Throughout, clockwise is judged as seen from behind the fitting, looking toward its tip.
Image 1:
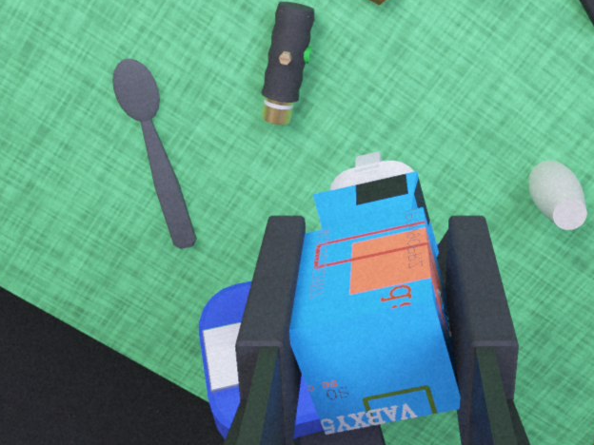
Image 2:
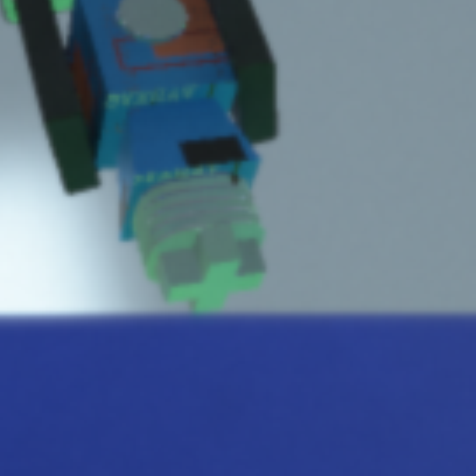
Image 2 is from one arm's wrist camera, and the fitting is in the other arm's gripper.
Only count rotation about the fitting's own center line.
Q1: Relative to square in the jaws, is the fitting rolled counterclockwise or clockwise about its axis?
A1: counterclockwise
